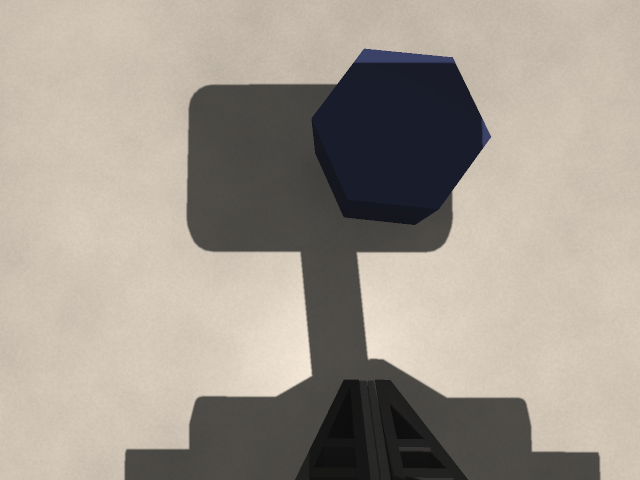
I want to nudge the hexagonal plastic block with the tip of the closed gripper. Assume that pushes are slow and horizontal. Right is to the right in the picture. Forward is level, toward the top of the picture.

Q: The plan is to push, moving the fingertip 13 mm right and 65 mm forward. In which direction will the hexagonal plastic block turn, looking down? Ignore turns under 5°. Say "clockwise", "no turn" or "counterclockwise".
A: counterclockwise

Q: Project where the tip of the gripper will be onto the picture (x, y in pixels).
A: (412, 168)

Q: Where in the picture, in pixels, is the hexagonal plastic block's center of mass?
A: (392, 146)
